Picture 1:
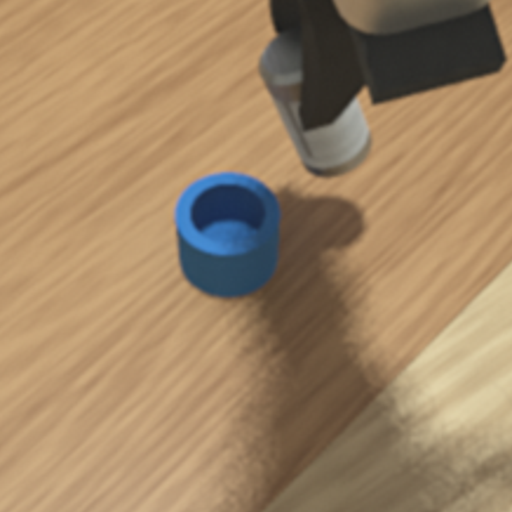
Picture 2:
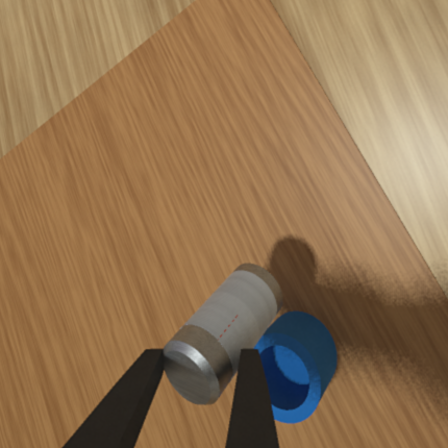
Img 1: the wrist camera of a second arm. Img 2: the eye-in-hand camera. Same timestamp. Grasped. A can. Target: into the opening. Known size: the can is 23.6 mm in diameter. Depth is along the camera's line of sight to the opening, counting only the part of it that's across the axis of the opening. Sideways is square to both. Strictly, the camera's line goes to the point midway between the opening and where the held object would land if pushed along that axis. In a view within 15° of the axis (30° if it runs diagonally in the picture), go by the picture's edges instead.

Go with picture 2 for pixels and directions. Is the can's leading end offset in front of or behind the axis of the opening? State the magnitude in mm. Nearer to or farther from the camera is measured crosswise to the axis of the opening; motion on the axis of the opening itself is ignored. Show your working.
Picture 2: leading end at [260, 286], opening at [281, 377]
Picture 1: leading end at [338, 153], opening at [227, 212]
Let g be the gap along the axis, d the offset away from picture 2's camera, and s the offset to the right in picture 2
s ≈ -30.3 mm
In picture 2 it looks -17.2 mm out along the axis: 0.59 g + 0.8 d + 0.1 s = -17.2
In picture 1 it looks 36.6 mm across the axis (right is positive): -0.88 d - 0.47 s = 36.6
Solving: g = 10.4 mm, d = -25.4 mm
Final answer: 25.4 mm in front

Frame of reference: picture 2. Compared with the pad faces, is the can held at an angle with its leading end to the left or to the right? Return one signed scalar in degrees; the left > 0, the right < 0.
-29

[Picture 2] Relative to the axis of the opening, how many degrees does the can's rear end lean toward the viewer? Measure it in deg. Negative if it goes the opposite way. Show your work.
If it were straight, the can would be seen about 32° from end-on
It's seen about 51° from end-on
Its rear end leans 51 - 32 = 19° away from the viewer, so its leading end points toward the viewer
Final answer: -19

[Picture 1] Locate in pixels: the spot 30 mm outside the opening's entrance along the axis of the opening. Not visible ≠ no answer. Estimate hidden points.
[226, 148]

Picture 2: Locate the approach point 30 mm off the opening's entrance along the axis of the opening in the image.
[248, 422]

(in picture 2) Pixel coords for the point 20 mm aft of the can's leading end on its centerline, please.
[231, 321]

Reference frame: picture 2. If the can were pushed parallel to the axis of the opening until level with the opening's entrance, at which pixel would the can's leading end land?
[270, 277]

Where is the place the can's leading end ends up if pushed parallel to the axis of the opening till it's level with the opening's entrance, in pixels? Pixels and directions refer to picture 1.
[335, 174]

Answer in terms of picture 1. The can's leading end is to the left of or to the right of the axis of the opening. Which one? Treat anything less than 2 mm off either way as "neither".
right

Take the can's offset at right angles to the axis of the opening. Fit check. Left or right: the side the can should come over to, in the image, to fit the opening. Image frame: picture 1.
Left
